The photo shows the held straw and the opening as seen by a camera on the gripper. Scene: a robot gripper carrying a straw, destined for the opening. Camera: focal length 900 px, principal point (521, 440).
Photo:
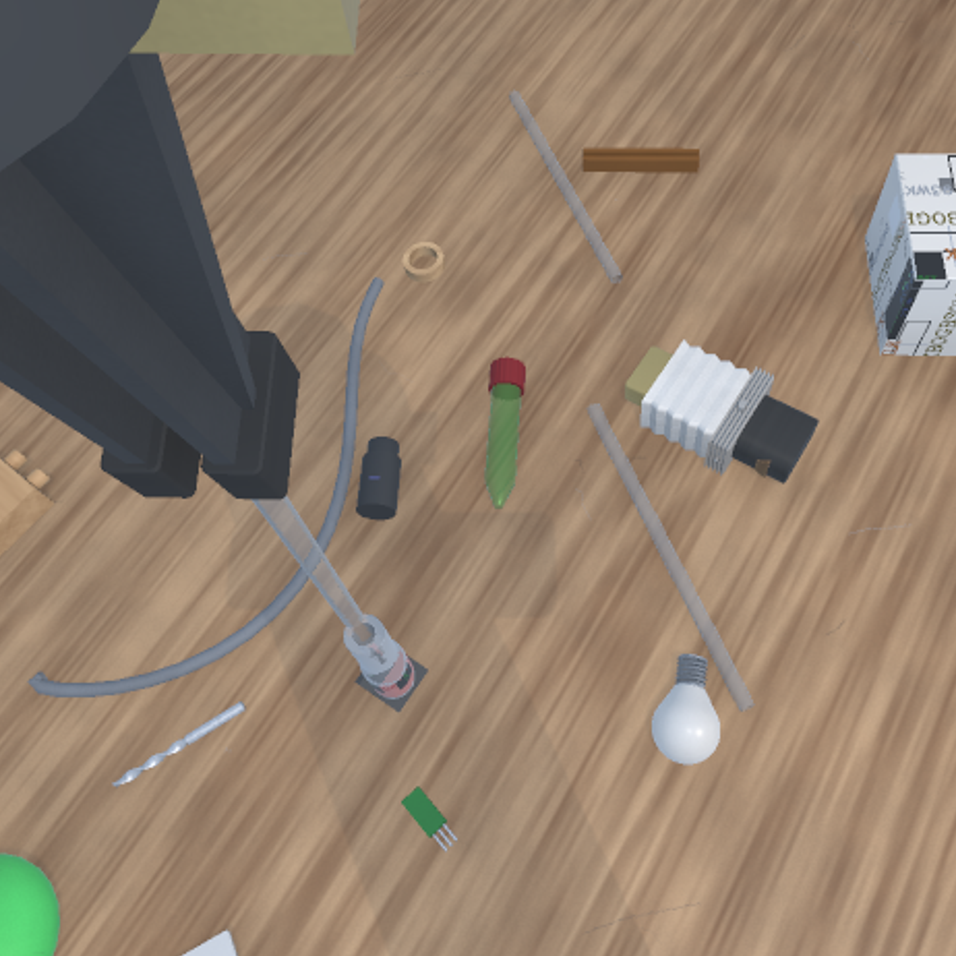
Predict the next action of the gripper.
It's lined up and straight, so guide it straight in.
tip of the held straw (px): (352, 617)
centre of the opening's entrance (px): (363, 634)
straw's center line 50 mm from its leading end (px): (319, 570)
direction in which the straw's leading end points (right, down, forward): [0.01, 0.43, 0.90]
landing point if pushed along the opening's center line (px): (364, 634)
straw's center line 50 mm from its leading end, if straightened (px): (319, 570)
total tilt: 0°
